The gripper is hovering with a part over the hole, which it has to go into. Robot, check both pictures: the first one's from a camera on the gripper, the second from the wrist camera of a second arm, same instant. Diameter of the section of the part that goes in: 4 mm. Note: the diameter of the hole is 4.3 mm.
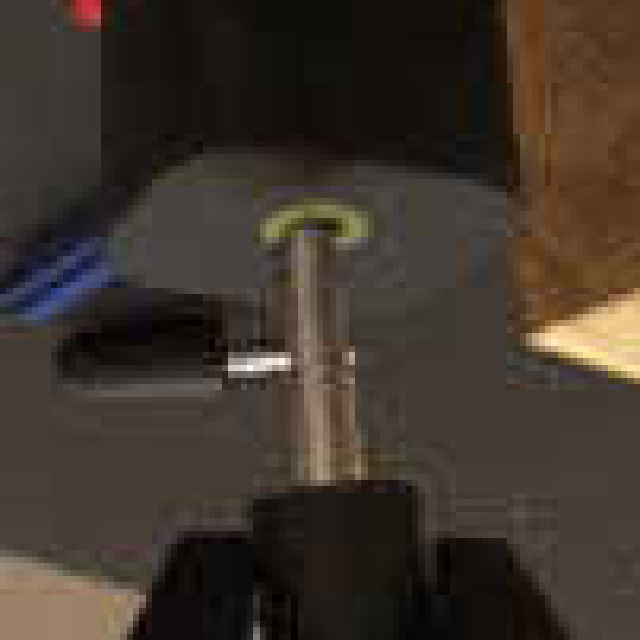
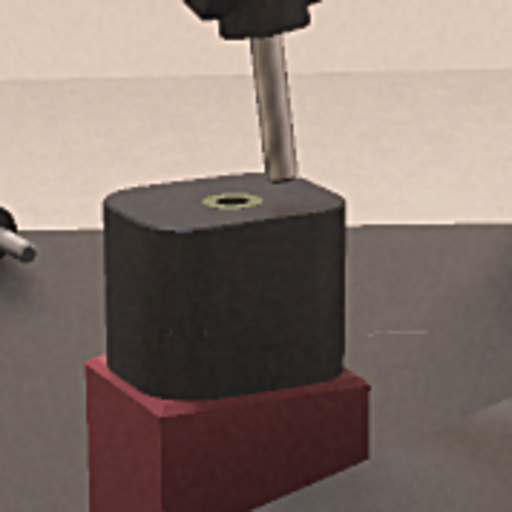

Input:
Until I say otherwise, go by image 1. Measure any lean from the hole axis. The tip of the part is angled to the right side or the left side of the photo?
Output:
It is angled to the left side.
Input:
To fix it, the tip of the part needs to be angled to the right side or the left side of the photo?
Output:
It needs to be angled to the right side.
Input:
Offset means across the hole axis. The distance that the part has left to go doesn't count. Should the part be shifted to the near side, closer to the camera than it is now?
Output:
No
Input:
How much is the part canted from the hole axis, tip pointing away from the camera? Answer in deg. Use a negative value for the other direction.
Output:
-6
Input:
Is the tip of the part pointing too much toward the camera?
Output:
Yes
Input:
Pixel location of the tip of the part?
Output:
(304, 228)
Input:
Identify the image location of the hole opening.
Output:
(315, 228)
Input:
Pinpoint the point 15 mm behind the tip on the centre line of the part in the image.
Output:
(328, 453)
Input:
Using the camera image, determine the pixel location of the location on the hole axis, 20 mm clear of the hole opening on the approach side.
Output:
(330, 508)
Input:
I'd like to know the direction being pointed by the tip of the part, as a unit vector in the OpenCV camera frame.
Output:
[-0.08, -0.89, 0.45]
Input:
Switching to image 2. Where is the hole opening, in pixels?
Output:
(232, 201)
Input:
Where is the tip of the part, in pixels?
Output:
(282, 180)
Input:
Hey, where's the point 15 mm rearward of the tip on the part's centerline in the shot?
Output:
(268, 55)
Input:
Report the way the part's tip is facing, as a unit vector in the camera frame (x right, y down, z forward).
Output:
[0.16, 0.90, 0.40]
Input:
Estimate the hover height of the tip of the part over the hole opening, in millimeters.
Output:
3.3
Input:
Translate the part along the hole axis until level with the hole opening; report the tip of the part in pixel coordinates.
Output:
(282, 208)
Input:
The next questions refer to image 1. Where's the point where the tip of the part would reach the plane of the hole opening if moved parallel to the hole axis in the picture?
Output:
(301, 183)
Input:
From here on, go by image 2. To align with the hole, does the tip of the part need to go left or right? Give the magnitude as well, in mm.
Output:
6.1 mm left
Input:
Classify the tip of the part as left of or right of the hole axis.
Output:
Right
